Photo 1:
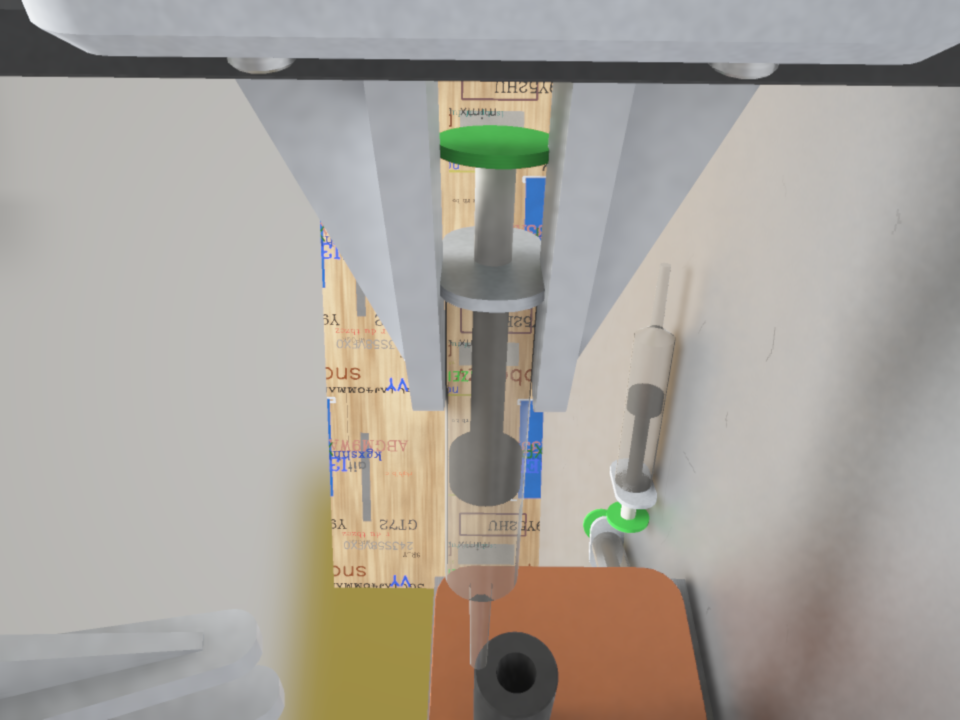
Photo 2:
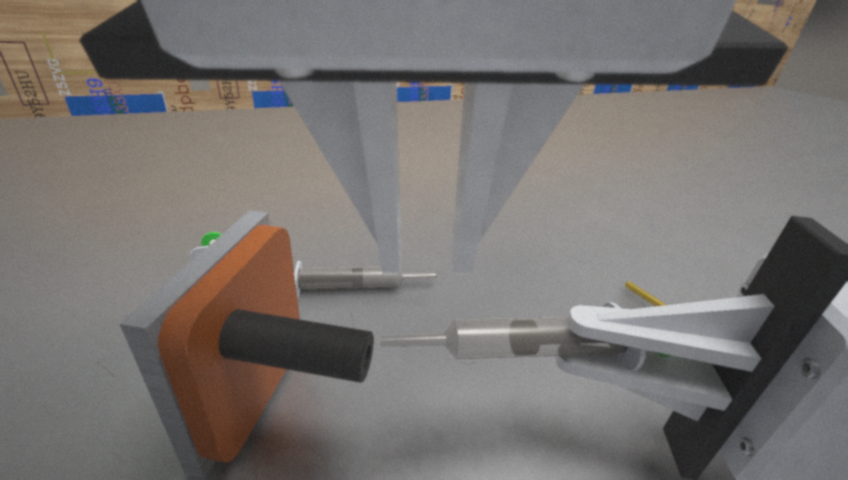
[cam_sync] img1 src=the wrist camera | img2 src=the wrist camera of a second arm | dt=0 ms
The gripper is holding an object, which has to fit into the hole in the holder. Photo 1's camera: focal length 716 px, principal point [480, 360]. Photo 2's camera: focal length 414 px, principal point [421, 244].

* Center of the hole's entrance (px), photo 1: [516, 672]
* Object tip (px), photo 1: [478, 661]
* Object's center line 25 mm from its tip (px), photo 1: [481, 564]
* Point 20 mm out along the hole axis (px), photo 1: [521, 628]
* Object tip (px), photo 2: [380, 341]
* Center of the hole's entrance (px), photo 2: [367, 356]
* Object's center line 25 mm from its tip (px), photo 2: [460, 339]
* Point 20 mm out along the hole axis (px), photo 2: [430, 367]
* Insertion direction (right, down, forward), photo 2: [-0.98, -0.14, 0.11]
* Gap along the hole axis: 3.8 mm
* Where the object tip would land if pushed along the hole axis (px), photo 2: [367, 339]
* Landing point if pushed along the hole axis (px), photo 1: [478, 669]
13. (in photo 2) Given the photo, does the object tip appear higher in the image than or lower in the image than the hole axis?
Higher
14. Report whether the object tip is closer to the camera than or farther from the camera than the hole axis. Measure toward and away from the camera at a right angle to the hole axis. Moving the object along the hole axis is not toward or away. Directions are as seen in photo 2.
Closer
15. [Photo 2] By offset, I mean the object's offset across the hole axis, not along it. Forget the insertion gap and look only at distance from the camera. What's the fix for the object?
Move it away from the camera.
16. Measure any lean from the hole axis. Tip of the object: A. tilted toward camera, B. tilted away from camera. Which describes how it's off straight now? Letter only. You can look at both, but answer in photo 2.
A
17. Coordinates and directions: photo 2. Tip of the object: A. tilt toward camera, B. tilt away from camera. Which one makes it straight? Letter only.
B
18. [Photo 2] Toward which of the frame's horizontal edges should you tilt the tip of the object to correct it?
Toward the top edge
